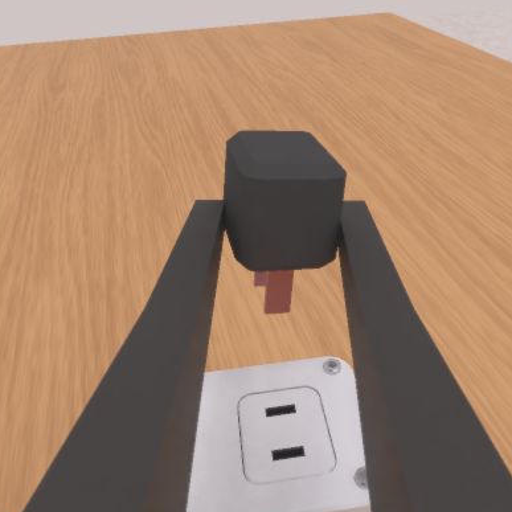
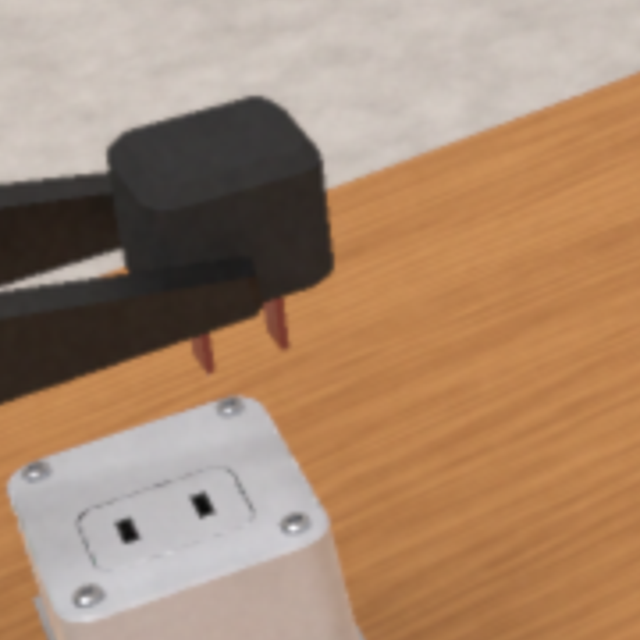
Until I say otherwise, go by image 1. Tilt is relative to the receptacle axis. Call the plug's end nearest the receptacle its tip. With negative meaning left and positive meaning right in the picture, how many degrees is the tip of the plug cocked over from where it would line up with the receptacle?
-6.7°
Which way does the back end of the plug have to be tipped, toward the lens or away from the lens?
Toward the lens
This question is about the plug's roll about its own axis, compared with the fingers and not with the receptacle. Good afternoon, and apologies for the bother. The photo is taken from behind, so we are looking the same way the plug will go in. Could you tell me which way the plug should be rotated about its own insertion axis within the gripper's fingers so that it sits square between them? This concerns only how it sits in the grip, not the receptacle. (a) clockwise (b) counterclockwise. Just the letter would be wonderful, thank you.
a
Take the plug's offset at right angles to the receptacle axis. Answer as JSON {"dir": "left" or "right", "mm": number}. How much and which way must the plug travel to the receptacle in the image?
{"dir": "right", "mm": 1.9}
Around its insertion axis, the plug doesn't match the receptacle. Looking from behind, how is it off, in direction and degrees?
Counter-clockwise by 5.5°
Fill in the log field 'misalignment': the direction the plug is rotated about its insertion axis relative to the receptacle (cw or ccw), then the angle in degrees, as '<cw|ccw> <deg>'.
ccw 5.5
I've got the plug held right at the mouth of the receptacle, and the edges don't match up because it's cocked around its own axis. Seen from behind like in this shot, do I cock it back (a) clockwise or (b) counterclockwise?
a
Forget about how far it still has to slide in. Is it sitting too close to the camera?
No
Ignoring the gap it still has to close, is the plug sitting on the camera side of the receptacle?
No
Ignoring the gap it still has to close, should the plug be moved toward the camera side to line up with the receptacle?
Yes
